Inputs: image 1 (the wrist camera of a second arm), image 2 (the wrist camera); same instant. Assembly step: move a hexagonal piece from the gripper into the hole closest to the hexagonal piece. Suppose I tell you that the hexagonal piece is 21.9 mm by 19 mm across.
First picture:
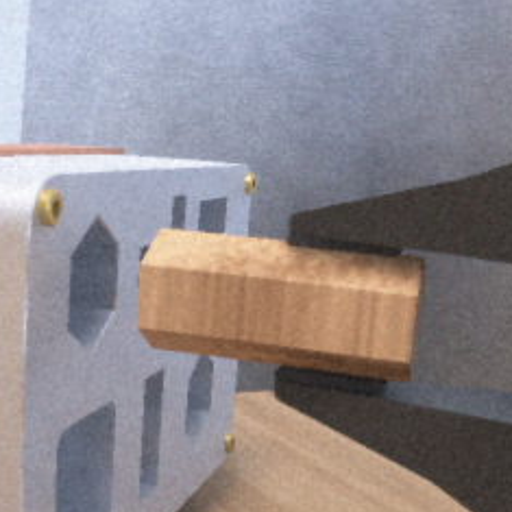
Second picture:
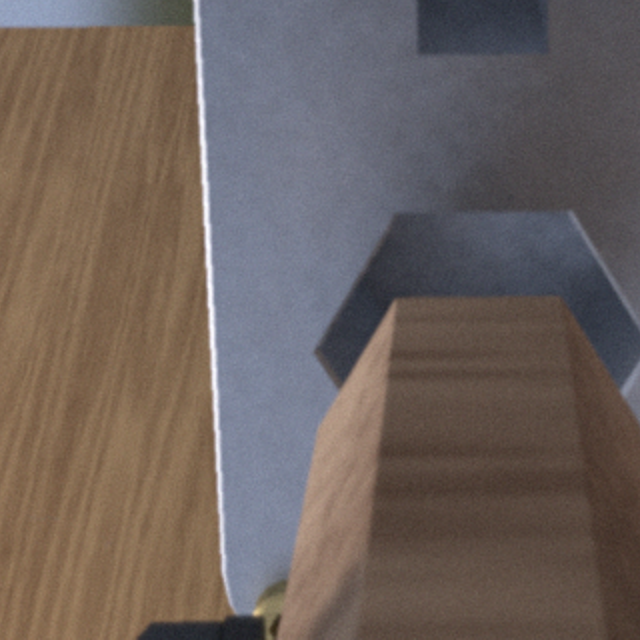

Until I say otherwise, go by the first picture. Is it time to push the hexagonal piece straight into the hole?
Yes. It's lined up and straight, so slide it straight in.
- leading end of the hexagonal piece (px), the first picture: (156, 288)
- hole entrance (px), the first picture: (94, 285)
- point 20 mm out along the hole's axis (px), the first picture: (199, 297)
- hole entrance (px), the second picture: (484, 350)
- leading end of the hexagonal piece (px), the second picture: (479, 425)
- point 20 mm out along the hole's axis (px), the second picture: (487, 521)
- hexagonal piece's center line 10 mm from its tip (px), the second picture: (480, 522)
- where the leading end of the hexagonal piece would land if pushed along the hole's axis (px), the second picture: (479, 337)
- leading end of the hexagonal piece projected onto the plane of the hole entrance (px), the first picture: (97, 282)
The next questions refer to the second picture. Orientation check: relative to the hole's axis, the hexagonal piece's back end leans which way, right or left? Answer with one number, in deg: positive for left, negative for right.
0
